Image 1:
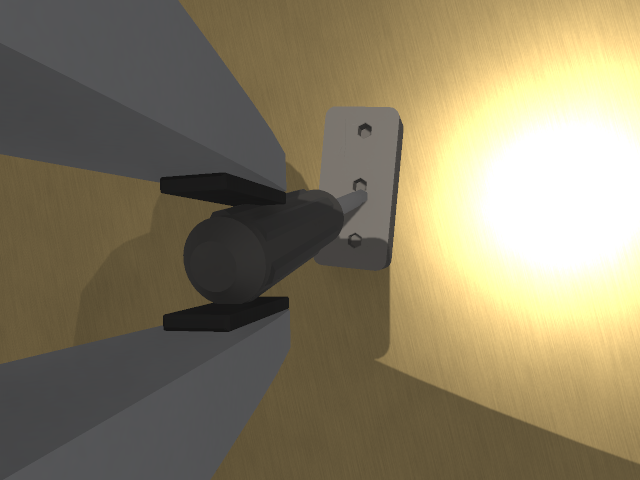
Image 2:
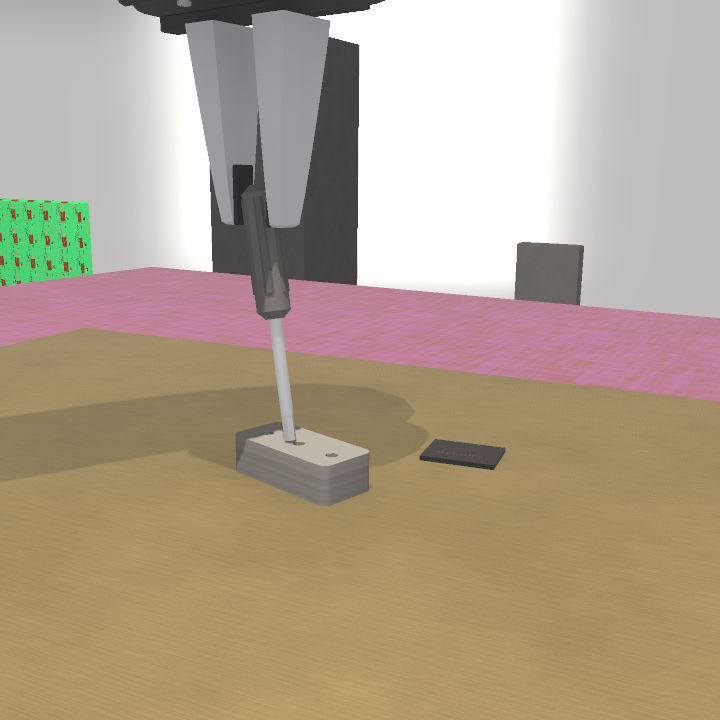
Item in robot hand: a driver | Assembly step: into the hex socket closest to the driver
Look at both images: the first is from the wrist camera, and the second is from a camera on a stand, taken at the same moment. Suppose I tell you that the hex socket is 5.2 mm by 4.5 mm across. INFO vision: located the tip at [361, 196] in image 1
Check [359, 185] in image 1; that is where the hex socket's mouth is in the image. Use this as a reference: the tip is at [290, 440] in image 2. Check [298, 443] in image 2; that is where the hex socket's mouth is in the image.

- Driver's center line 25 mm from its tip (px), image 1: [343, 205]
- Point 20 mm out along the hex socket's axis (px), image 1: [347, 177]
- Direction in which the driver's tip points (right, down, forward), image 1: [0.29, -0.18, 0.94]
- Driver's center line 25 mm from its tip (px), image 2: [282, 377]
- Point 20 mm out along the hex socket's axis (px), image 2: [298, 393]
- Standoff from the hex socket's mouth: 0.6 mm
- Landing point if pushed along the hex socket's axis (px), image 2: [290, 441]
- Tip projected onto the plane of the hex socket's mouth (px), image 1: [361, 196]

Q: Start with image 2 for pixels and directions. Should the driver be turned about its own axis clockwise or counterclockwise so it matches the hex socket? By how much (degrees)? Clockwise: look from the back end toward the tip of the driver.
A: 7° clockwise

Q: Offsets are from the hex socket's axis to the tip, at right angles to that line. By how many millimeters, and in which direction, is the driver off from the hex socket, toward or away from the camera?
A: 2.0 mm away from the camera

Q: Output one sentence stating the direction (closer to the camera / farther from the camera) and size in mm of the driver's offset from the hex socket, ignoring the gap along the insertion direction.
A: The driver is 2.0 mm farther from the camera.

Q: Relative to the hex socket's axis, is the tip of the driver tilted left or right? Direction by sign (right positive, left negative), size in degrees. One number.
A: 7

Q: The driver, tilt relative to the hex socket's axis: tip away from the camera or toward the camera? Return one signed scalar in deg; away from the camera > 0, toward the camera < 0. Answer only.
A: -9

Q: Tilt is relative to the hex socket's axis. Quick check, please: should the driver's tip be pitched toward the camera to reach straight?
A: No

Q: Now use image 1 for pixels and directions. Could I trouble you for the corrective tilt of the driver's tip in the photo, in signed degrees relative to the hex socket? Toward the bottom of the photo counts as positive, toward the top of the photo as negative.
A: +11°
